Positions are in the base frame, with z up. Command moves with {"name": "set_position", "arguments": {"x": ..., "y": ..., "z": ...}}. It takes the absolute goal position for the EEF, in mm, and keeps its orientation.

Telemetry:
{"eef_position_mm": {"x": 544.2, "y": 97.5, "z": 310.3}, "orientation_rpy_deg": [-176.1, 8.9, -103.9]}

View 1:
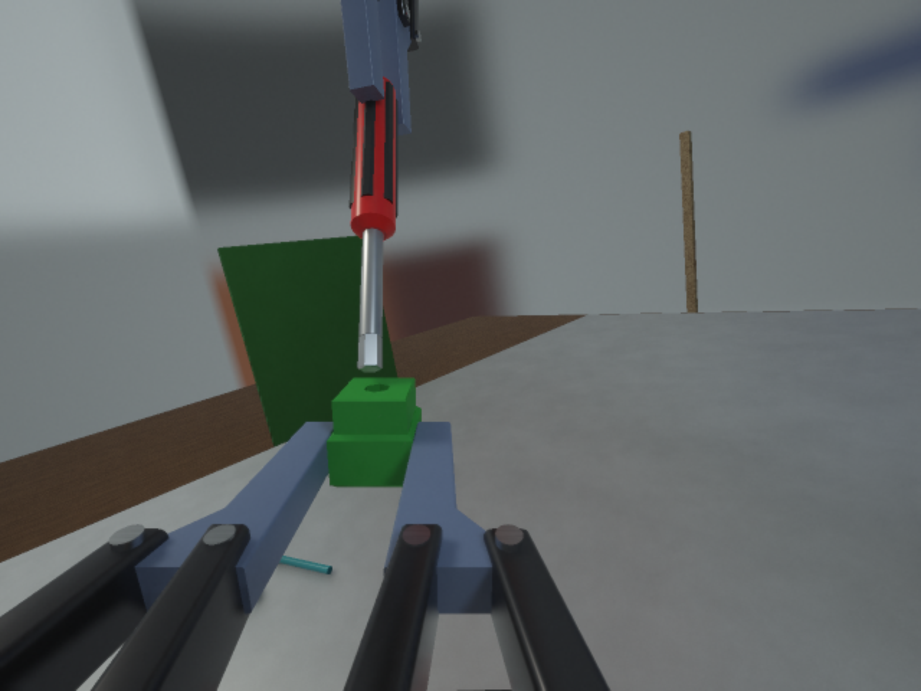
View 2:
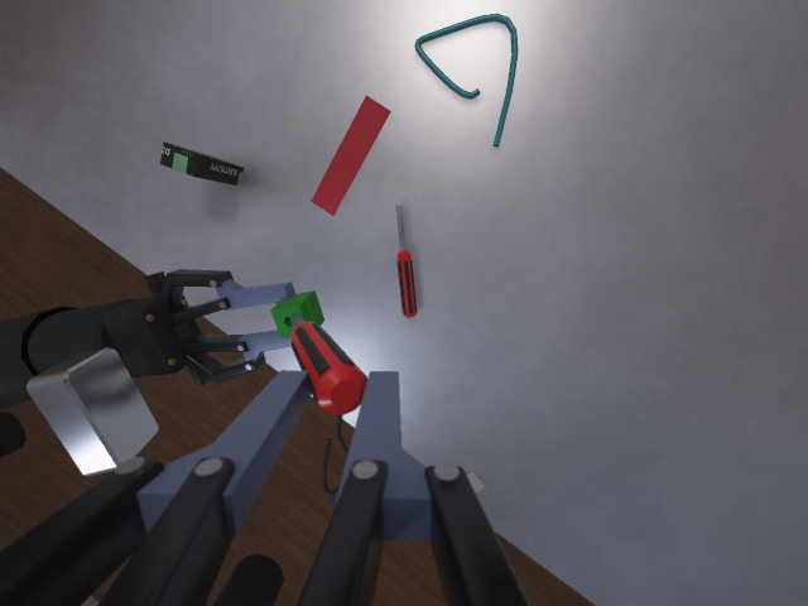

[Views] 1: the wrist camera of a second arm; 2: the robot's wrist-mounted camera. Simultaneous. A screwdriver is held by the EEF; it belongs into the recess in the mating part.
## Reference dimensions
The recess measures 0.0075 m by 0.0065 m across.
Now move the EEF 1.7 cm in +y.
{"name": "set_position", "arguments": {"x": 544.2, "y": 114.5, "z": 310.3}}
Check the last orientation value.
[-176.1, 8.9, -103.9]
